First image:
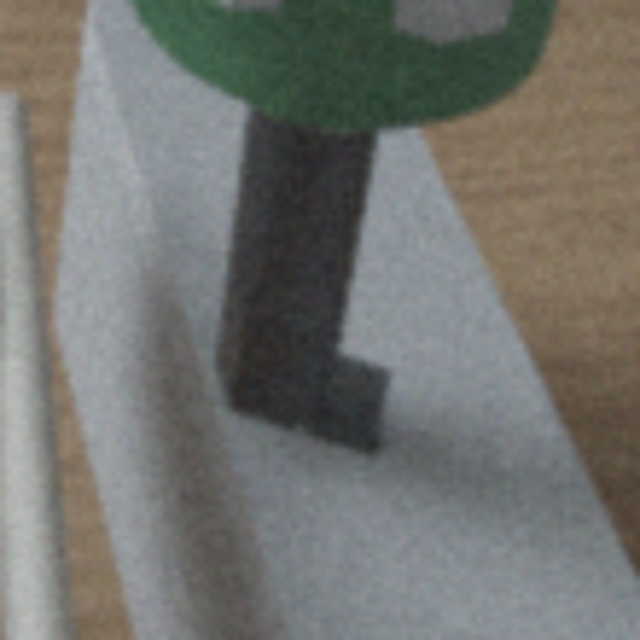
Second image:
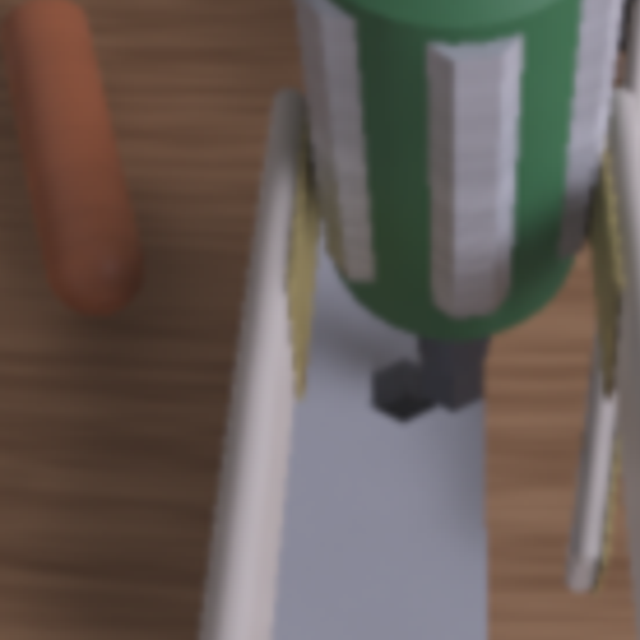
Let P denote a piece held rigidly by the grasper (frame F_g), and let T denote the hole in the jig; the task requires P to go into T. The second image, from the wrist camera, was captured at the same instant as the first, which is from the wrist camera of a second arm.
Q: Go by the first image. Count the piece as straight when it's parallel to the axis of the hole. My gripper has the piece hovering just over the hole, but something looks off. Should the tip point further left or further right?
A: Further left.
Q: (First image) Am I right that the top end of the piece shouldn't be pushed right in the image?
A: No
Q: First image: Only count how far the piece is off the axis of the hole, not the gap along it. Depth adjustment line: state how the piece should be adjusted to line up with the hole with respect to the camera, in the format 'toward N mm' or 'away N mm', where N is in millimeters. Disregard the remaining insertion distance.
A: away 2 mm
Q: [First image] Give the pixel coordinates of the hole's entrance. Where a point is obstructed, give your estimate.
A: (350,402)
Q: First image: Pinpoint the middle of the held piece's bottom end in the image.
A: (271,387)
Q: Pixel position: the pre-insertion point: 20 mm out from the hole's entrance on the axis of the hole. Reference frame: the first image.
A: (402,193)
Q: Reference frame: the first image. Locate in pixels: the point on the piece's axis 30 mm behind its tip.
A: (326,38)
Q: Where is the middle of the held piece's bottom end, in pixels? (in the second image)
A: (453,384)
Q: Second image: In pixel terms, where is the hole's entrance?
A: (403,390)
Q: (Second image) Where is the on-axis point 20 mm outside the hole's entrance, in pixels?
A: (395,301)
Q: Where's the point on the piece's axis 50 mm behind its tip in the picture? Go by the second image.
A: (453,136)
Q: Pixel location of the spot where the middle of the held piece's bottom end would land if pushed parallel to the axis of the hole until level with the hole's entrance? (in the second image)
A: (454,392)
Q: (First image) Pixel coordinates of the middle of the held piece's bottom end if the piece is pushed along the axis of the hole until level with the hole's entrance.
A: (266,407)
